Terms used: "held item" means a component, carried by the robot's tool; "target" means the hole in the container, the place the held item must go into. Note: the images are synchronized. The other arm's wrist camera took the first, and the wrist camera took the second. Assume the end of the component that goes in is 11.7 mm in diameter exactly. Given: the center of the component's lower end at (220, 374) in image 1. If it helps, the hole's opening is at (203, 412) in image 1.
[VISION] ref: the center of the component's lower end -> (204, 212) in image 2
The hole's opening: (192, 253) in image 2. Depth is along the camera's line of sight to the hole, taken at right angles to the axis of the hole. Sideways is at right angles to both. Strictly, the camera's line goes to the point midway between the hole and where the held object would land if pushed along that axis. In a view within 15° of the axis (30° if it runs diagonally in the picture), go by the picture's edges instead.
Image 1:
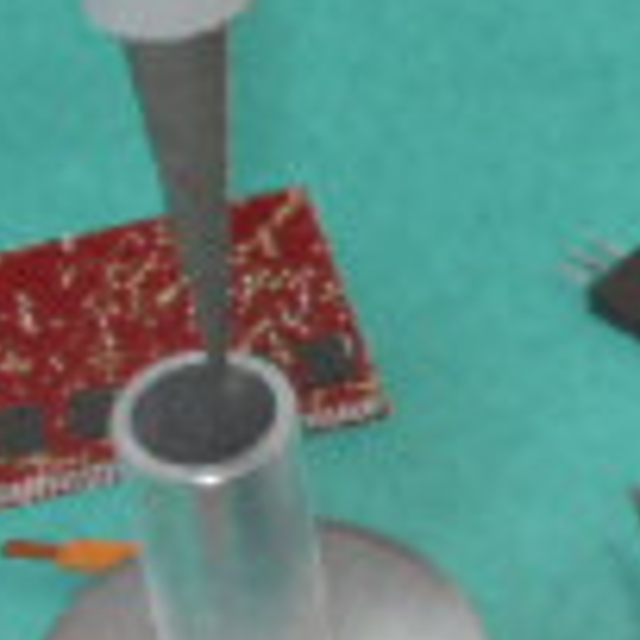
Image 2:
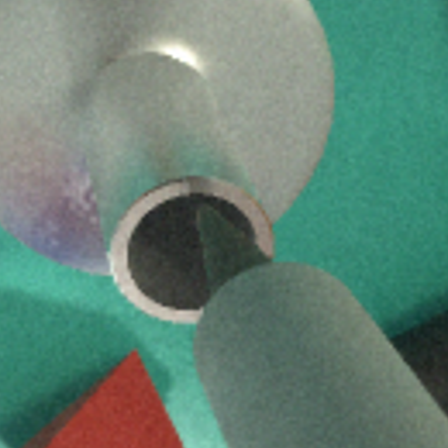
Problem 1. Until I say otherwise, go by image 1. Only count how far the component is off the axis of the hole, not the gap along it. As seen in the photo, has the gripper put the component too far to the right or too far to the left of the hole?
It has put it too far to the right.

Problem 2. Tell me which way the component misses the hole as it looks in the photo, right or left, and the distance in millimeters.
Right, 3 millimeters

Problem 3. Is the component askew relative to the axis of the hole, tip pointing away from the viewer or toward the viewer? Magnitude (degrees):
Toward, 10 deg

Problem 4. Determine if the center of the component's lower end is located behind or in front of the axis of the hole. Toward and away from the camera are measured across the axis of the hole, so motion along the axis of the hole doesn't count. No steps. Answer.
Behind

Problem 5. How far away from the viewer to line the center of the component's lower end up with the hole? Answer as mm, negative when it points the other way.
-6

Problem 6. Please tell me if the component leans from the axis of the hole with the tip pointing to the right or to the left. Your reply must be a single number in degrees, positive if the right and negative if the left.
-2

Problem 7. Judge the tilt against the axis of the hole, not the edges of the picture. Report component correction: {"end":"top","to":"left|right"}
{"end":"top","to":"left"}

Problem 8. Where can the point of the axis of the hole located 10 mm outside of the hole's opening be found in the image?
(190, 349)

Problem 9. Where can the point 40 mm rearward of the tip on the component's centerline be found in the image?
(176, 62)

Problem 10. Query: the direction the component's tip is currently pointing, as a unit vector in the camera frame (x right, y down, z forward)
[0.05, 0.79, 0.61]

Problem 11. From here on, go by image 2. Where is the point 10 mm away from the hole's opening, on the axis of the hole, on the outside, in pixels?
(204, 289)

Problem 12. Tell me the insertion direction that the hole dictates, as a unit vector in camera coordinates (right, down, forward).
[-0.04, -0.39, 0.92]

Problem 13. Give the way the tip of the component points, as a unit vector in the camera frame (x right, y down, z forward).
[-0.03, -0.23, 0.97]

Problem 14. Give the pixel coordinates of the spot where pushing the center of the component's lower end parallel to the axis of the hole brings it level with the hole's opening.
(204, 211)

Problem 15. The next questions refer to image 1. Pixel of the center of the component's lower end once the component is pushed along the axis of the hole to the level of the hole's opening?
(220, 376)
